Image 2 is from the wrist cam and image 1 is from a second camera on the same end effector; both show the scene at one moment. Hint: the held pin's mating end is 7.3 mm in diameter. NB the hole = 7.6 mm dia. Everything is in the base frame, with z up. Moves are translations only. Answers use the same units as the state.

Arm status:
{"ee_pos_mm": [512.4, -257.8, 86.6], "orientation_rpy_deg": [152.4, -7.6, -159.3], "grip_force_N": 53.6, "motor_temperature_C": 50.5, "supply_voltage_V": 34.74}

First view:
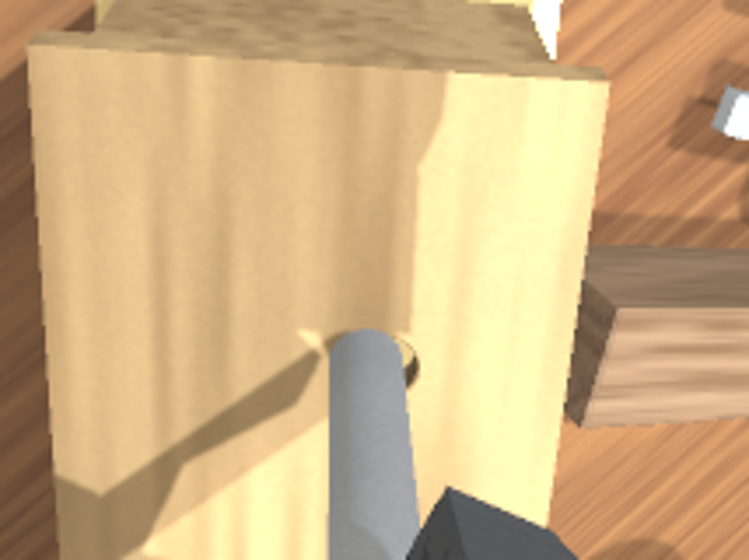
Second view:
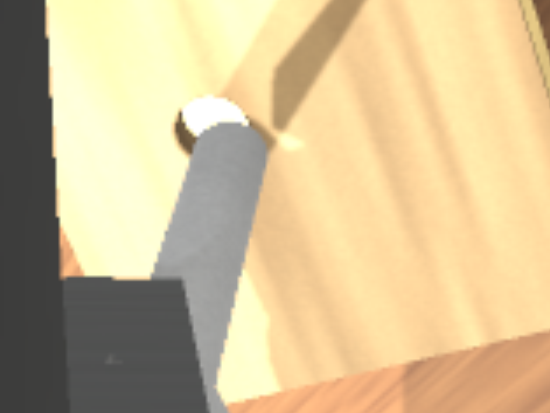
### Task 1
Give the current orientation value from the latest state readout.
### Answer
[152.4, -7.6, -159.3]
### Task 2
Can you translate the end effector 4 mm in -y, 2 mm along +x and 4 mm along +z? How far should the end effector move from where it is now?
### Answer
[2.0, -4.0, 4.0]
